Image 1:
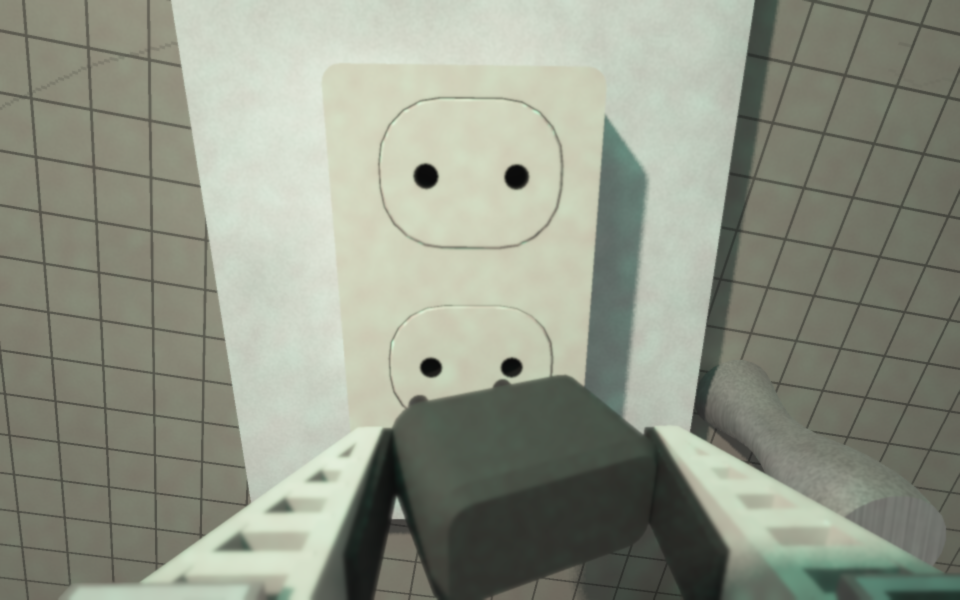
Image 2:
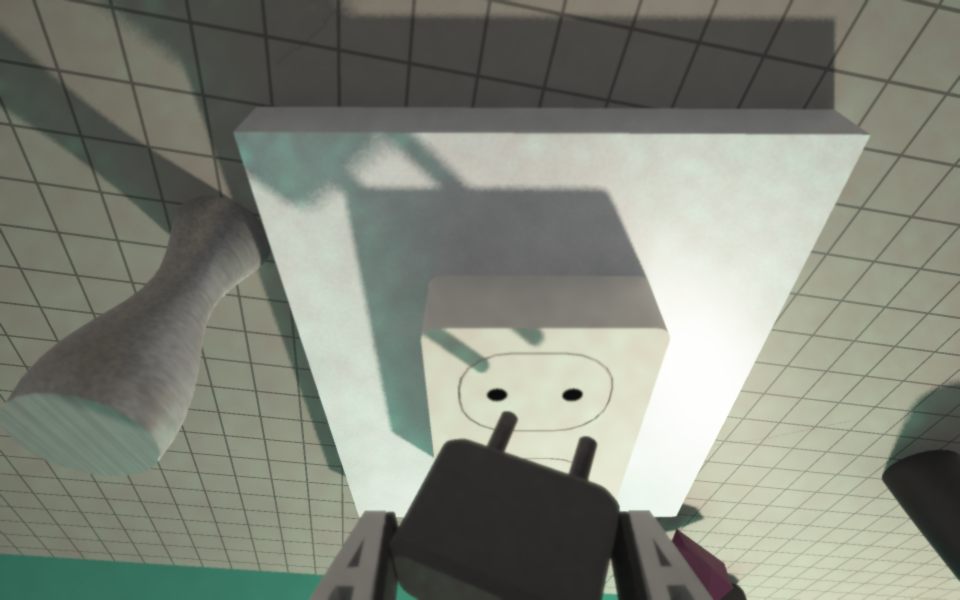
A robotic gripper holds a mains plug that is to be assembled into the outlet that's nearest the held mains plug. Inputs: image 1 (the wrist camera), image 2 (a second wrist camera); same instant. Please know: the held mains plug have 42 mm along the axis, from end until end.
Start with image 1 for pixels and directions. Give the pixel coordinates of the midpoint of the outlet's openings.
[471, 367]

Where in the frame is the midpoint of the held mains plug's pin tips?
[460, 394]

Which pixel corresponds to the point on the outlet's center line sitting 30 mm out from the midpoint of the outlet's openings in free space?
[470, 439]

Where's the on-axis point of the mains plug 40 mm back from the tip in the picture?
[553, 519]

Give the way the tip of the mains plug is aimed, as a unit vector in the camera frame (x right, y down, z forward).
[-0.39, -0.31, 0.87]

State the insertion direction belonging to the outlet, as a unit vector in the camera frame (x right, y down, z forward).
[-0.02, -0.31, 0.95]

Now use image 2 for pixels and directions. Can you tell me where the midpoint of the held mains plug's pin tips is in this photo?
[548, 427]

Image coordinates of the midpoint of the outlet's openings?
[534, 395]

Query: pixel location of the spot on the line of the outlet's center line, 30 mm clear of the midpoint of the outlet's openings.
[545, 509]

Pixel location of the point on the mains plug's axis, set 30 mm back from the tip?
[504, 548]

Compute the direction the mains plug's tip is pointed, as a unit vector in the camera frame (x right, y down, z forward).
[0.37, -0.59, 0.72]

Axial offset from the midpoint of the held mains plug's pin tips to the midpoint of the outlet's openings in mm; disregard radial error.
10.8 mm

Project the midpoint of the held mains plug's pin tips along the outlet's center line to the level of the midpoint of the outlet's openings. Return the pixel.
[544, 391]

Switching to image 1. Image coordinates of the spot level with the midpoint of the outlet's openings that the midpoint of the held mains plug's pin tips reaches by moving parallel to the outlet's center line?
[461, 372]

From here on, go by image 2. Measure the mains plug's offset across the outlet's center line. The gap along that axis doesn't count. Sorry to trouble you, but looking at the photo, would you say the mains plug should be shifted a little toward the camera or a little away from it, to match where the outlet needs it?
away

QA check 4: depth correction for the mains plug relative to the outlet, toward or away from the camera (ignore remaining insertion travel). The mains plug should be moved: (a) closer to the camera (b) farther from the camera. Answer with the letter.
b

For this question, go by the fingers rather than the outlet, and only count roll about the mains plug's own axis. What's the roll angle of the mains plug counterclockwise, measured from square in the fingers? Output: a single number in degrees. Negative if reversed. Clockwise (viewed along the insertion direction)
0

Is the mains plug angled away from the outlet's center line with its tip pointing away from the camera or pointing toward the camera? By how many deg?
away, 4 degrees

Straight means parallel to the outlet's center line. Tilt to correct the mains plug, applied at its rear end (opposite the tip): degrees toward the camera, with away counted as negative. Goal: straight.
-4°

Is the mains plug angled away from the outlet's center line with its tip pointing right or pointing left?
right

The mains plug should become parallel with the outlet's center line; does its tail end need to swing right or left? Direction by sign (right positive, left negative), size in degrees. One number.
21
